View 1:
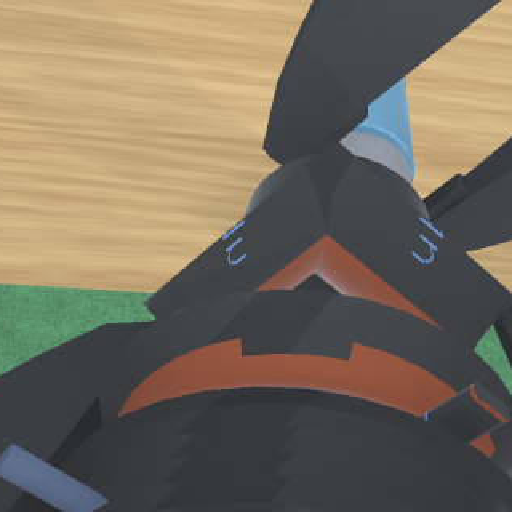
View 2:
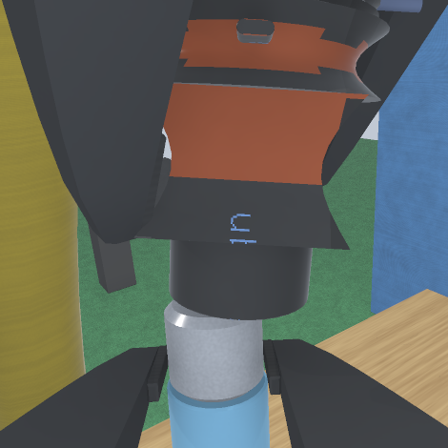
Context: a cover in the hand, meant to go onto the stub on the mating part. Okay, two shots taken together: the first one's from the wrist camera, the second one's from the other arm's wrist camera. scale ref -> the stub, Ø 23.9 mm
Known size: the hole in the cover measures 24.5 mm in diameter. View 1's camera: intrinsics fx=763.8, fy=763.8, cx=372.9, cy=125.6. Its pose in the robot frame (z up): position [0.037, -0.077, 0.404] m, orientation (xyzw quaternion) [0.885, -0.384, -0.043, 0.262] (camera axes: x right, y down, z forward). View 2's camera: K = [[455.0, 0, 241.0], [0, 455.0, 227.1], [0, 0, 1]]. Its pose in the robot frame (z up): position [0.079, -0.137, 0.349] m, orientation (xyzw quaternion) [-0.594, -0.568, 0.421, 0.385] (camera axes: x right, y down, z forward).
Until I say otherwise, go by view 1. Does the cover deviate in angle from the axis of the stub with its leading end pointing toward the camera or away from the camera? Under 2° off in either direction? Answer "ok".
Away

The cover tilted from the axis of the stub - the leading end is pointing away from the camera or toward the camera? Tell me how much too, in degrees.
4° away

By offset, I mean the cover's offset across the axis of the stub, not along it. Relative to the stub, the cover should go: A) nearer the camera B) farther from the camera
B

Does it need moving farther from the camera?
Yes.

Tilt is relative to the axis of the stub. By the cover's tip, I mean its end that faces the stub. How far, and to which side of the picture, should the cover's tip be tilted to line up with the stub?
4° to the left

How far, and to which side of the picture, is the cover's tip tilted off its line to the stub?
4° to the right

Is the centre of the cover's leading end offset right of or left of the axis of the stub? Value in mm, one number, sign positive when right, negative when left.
-2.7

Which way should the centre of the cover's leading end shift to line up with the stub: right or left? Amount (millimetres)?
2.7 mm right
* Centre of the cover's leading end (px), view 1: (337, 230)
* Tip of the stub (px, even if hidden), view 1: (352, 245)
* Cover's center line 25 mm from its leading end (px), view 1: (323, 336)
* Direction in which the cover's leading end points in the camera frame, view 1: [0.04, -0.50, 0.86]
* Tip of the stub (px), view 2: (212, 300)
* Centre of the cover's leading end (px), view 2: (238, 291)
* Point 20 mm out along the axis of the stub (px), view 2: (207, 220)
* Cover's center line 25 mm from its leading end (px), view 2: (244, 186)
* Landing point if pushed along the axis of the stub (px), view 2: (239, 304)
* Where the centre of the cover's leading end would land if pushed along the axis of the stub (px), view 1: (338, 218)

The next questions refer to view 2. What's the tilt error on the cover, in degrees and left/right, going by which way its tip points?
6° left
